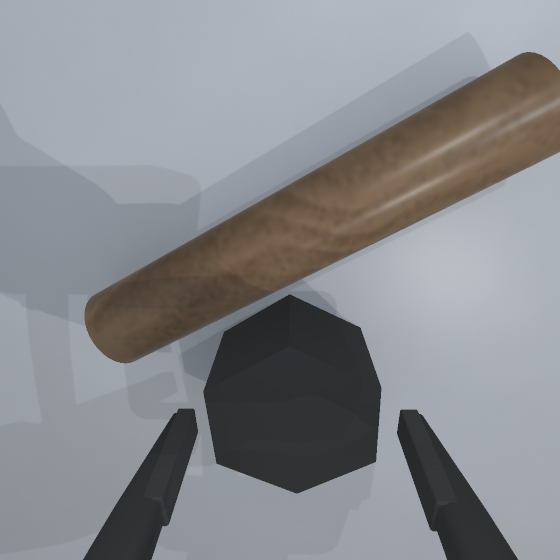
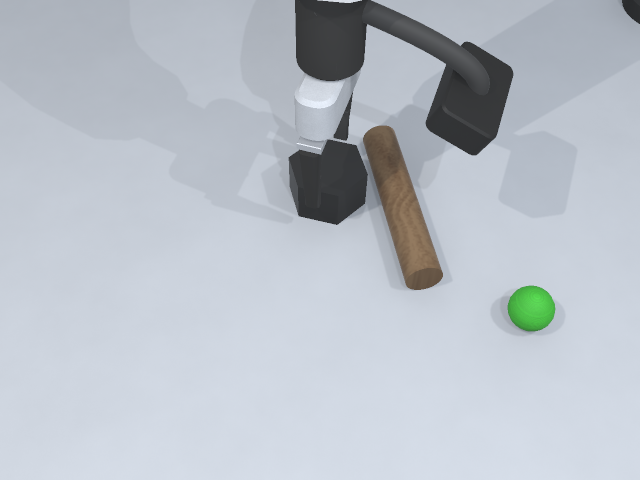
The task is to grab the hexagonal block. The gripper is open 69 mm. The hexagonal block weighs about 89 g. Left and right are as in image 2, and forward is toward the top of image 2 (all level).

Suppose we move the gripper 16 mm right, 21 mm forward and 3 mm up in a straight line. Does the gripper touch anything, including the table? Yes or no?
Yes
